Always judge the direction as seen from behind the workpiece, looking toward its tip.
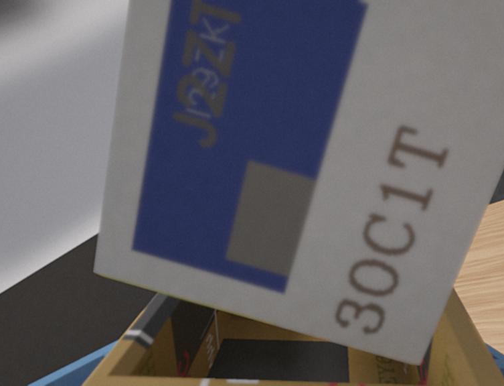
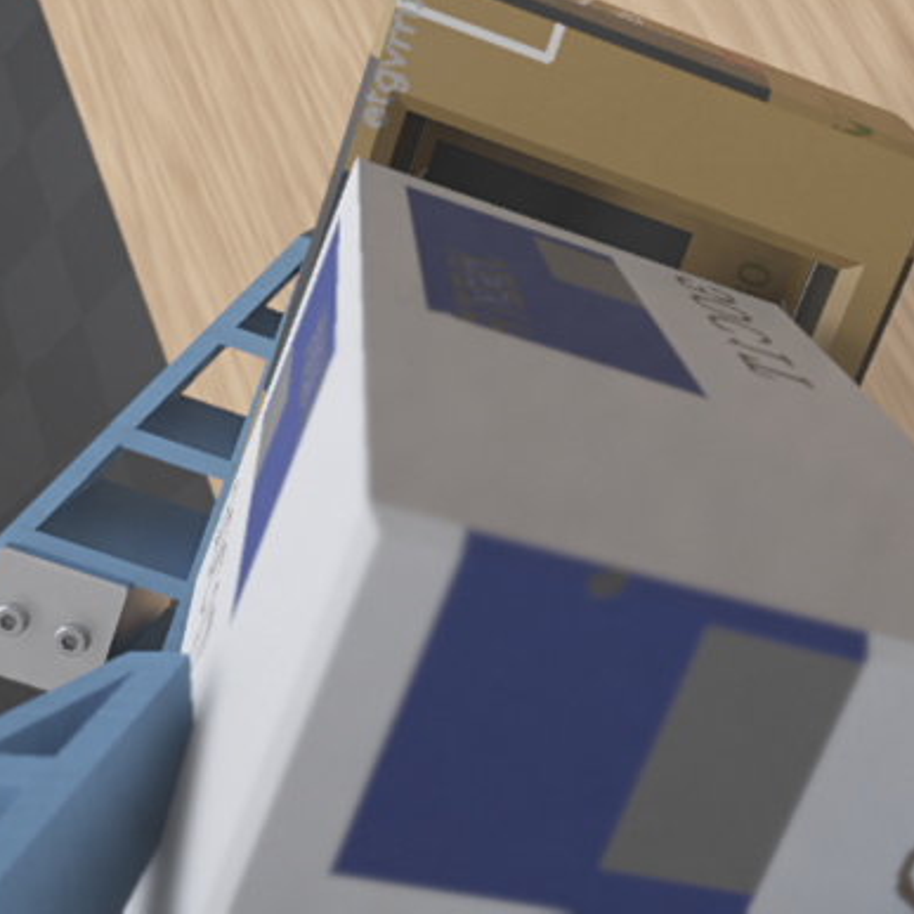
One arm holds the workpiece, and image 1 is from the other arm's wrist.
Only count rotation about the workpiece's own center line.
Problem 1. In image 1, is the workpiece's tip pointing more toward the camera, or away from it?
Away

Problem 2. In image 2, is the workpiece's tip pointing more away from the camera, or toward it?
Away

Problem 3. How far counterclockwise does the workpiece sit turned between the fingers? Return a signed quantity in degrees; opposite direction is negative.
-21
